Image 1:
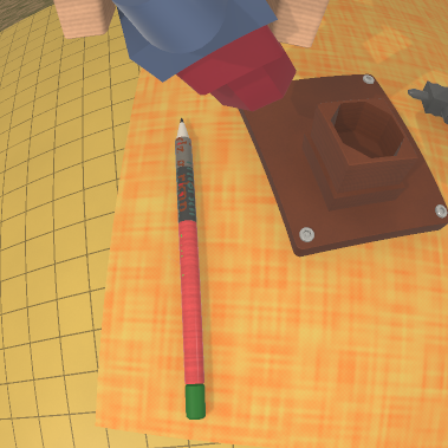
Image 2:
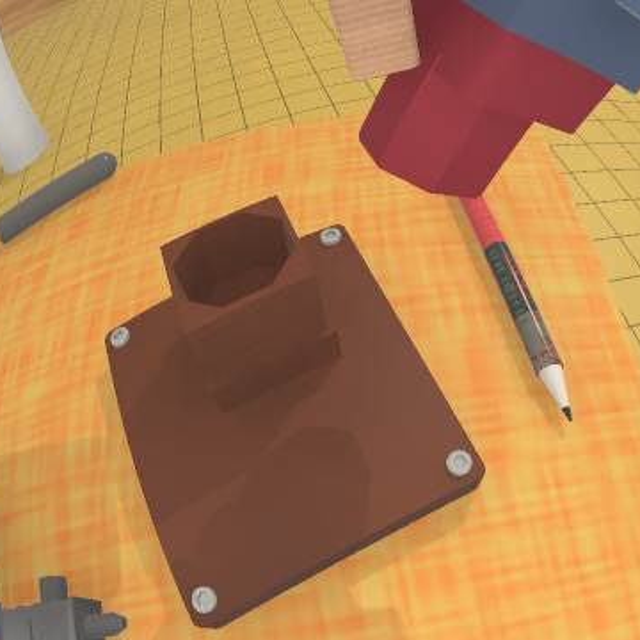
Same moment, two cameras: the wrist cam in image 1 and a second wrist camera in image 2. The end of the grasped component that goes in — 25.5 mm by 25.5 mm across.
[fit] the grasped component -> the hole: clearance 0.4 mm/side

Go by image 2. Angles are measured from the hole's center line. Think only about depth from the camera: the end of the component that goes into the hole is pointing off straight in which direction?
Toward the camera
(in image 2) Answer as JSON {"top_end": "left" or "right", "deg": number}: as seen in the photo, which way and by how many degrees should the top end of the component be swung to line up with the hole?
{"top_end": "left", "deg": 23}
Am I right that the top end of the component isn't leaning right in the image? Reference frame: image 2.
No
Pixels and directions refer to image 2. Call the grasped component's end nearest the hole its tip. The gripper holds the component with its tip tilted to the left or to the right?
The tip is tilted to the left.
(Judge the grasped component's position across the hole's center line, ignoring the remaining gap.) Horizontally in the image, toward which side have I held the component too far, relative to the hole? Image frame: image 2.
The right.
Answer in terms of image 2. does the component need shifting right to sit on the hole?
no
